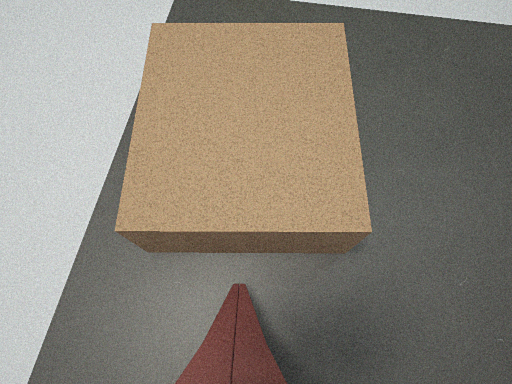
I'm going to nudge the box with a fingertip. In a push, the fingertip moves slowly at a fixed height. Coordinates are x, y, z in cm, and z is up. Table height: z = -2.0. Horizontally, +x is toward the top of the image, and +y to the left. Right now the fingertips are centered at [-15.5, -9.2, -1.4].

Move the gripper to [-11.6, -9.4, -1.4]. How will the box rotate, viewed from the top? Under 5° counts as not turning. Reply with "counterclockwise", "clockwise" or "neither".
neither

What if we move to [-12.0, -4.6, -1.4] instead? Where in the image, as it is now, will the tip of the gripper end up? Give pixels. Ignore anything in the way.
[161, 223]
